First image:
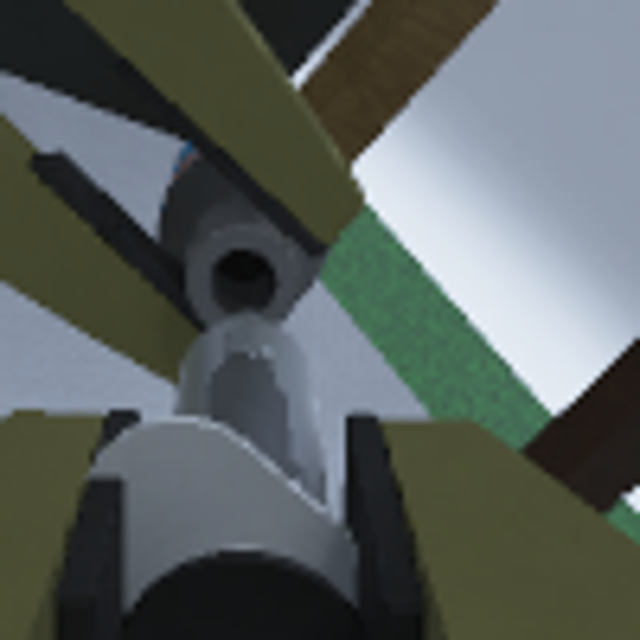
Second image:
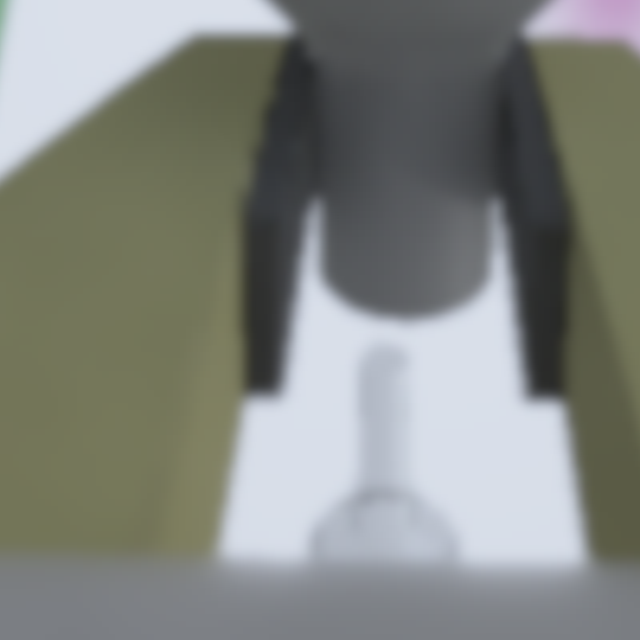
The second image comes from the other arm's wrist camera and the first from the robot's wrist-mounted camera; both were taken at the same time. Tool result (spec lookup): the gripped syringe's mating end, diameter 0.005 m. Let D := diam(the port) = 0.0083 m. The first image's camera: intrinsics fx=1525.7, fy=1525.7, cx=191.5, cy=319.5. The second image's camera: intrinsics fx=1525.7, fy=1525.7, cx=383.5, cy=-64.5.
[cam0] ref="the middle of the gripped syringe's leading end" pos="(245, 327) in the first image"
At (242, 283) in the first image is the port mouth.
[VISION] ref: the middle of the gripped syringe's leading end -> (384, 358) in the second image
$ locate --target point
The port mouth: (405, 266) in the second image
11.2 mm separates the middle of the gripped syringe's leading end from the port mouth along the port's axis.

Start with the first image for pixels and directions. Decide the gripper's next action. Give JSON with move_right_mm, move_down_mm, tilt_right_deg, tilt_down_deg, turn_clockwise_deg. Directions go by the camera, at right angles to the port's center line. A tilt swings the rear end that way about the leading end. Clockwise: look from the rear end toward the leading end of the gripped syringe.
{"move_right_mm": -0.5, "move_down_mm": -2.7, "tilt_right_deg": 0, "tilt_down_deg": 0, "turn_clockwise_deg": 0}

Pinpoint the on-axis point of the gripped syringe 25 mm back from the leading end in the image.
(245, 392)

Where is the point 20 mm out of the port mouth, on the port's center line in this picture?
(241, 324)

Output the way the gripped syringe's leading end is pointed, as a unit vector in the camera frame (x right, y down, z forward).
[0.04, -0.25, 0.97]

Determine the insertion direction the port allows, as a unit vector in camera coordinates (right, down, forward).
[0.04, -0.25, 0.97]

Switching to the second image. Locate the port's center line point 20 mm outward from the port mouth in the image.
(403, 456)

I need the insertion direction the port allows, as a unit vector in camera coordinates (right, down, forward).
[0.00, -0.90, -0.44]

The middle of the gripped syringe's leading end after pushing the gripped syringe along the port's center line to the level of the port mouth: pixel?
(384, 249)

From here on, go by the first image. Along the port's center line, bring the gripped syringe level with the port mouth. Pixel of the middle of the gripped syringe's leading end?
(246, 304)

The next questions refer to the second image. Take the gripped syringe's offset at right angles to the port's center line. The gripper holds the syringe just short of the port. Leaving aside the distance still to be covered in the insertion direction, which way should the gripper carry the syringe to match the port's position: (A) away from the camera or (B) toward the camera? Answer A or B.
B
